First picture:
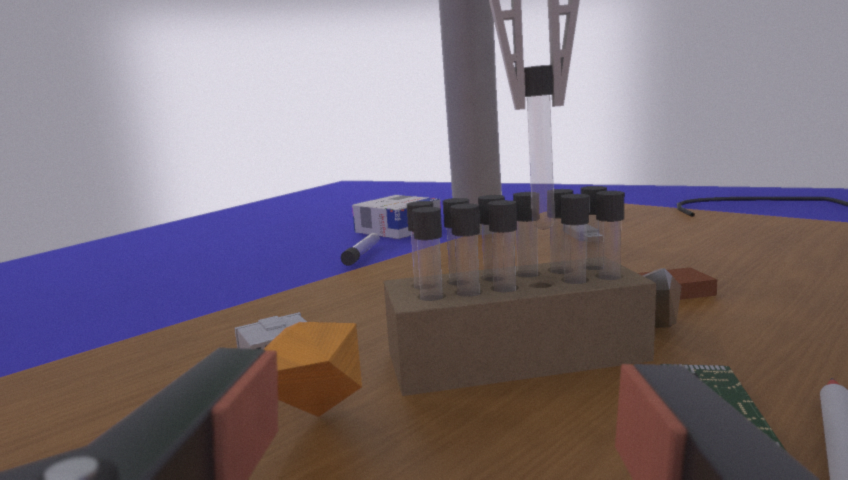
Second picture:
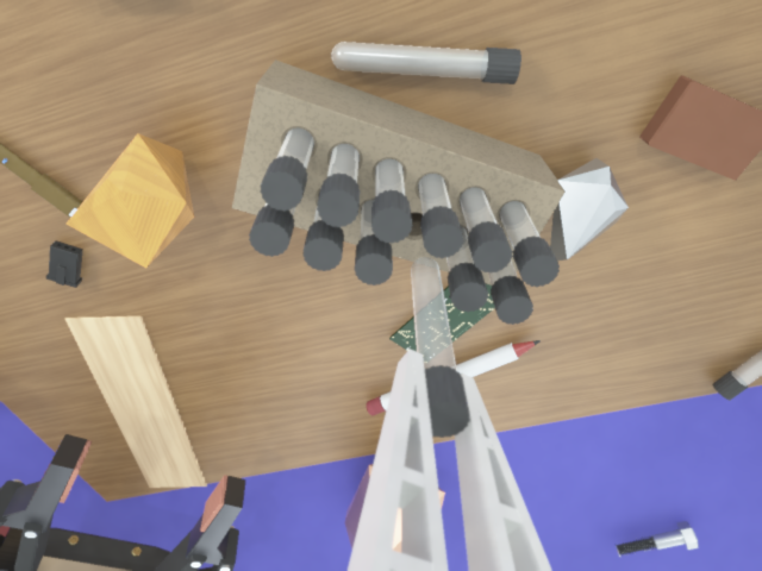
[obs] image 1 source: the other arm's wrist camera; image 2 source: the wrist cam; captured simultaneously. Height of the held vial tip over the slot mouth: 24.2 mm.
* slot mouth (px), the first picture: (540, 283)
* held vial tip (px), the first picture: (543, 229)
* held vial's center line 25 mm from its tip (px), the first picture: (541, 170)
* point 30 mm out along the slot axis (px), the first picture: (539, 216)
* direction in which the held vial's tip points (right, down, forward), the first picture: [0.08, 0.97, 0.21]
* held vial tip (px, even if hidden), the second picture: (424, 264)
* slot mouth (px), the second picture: (415, 225)
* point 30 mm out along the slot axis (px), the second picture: (421, 270)
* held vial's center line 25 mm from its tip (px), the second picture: (429, 308)
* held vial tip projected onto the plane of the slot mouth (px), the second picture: (419, 228)
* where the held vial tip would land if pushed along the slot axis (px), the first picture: (544, 283)

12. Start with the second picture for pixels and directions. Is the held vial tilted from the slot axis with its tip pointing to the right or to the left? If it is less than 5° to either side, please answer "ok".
ok

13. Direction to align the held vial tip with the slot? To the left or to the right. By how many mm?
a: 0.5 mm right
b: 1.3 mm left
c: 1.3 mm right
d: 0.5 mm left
b

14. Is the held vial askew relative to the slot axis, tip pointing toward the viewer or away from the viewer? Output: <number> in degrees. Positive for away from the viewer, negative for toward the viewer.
2

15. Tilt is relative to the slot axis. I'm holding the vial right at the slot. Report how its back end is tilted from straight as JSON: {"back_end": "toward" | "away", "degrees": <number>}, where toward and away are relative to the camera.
{"back_end": "toward", "degrees": 2}

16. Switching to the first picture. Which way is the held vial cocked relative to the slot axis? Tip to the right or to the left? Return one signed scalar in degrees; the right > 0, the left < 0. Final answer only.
2

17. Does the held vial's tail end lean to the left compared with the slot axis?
yes
